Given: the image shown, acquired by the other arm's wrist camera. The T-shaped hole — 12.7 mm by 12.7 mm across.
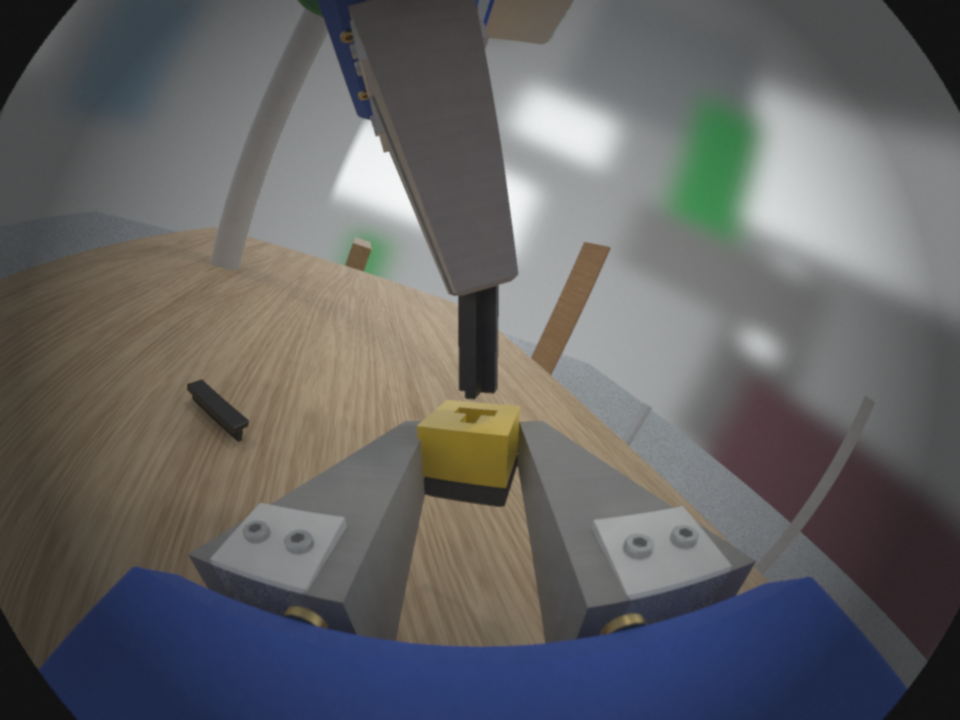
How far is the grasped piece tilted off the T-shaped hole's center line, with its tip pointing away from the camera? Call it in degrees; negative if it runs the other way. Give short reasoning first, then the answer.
If it were straight, the grasped piece would be seen about 74° from end-on
It's seen about 74° from end-on
Its rear end leans 74 - 74 = 0°
Answer: 0
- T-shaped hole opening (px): (473, 415)
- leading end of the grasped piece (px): (475, 394)
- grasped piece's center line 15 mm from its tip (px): (475, 343)
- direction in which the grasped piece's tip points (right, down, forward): [0.00, 0.98, 0.18]
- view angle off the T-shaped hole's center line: 70°
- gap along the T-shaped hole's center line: 6.5 mm
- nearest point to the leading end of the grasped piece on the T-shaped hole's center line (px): (473, 394)
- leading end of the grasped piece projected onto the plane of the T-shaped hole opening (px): (475, 415)
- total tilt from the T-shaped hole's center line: 0°
